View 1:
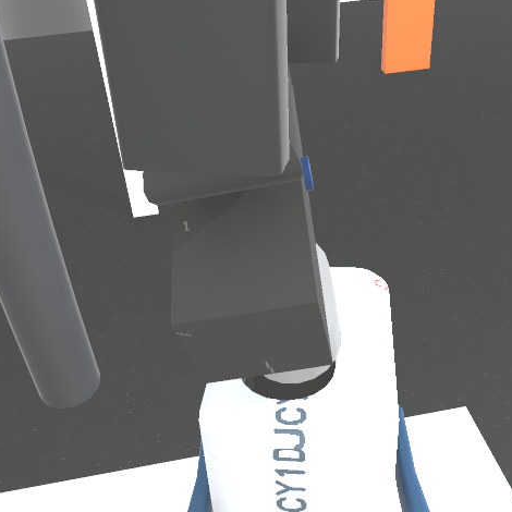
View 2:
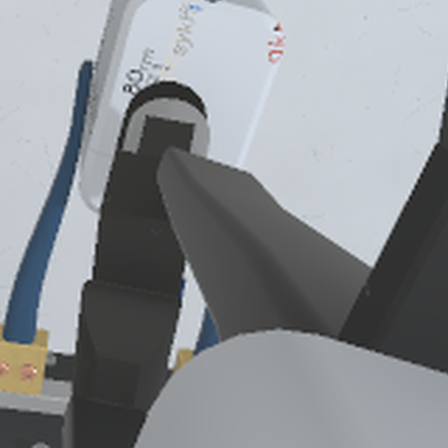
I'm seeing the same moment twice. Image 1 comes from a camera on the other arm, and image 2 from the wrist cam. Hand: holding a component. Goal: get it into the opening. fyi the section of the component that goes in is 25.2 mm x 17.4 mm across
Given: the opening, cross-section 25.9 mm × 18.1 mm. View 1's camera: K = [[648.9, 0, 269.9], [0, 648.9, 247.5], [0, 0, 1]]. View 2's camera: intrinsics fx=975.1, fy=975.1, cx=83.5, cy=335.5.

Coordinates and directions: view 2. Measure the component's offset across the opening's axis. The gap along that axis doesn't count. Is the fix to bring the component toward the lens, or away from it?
Away from the lens, 0.6 mm.
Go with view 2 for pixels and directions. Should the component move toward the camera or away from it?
away
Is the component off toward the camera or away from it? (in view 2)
toward
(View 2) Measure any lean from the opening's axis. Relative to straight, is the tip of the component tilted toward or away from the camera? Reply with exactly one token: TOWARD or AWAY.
TOWARD
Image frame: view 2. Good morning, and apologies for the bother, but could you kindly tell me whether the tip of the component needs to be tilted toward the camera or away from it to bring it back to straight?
Away
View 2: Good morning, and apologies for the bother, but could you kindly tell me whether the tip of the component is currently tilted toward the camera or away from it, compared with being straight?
Toward
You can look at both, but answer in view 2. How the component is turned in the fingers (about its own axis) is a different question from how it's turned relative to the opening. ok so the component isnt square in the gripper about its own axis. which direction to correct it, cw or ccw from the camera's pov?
cw
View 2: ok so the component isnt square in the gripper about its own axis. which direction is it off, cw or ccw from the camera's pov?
ccw
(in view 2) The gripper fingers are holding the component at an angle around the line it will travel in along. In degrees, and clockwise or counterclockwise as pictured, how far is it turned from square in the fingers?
11.3 degrees, counterclockwise
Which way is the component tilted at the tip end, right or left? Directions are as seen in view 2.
Right
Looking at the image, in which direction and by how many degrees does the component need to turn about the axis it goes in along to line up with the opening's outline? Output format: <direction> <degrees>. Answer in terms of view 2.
clockwise 7.8
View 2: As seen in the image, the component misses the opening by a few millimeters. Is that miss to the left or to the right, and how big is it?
To the right, 1.3 mm
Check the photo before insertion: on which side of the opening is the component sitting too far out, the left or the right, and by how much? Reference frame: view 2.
The right, 1.3 mm
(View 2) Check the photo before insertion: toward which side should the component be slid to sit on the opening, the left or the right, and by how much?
The left, 1.3 mm
